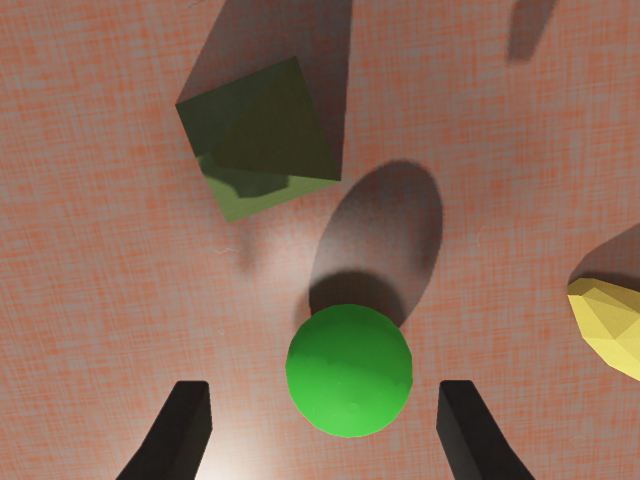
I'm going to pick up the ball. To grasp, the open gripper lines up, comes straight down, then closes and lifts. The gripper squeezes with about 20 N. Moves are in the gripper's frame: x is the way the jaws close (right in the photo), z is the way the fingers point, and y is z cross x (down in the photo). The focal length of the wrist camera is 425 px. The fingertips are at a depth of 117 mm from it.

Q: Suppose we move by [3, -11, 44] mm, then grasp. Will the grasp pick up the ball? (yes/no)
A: no

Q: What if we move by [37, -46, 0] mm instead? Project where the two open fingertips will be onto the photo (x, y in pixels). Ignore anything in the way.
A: [349, 246] and [602, 245]

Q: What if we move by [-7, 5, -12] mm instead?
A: [172, 452] and [420, 452]
